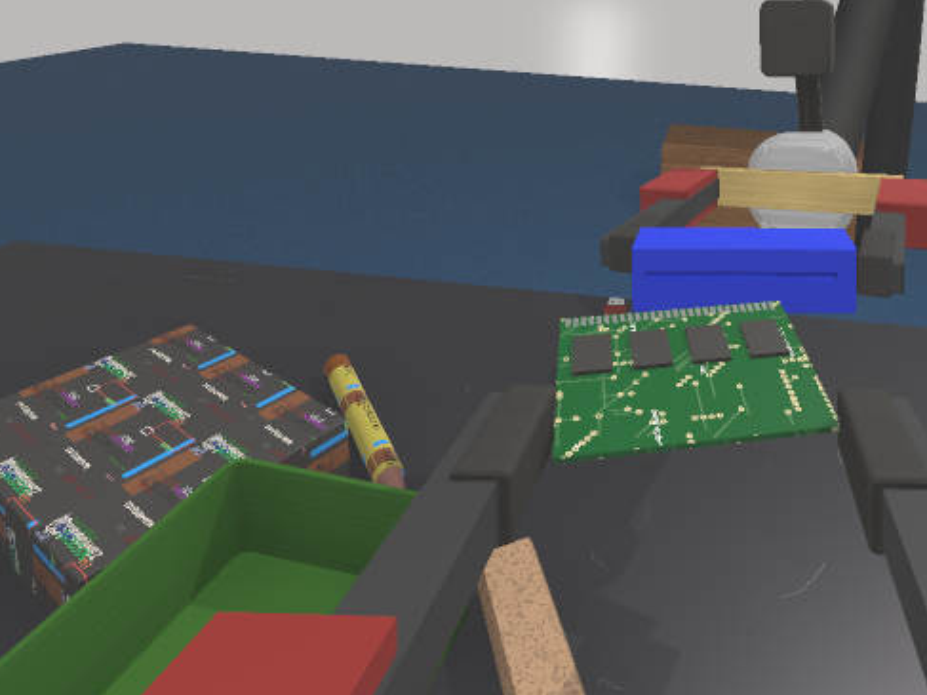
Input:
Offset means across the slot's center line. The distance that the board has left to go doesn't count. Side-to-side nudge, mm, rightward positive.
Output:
19.1 mm
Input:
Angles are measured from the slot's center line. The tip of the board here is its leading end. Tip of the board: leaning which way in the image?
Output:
Left
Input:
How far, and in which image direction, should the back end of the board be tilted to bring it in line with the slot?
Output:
12° to the left
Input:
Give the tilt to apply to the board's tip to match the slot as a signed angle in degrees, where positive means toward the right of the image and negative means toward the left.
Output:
+12°
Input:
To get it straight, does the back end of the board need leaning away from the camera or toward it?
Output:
Toward the camera
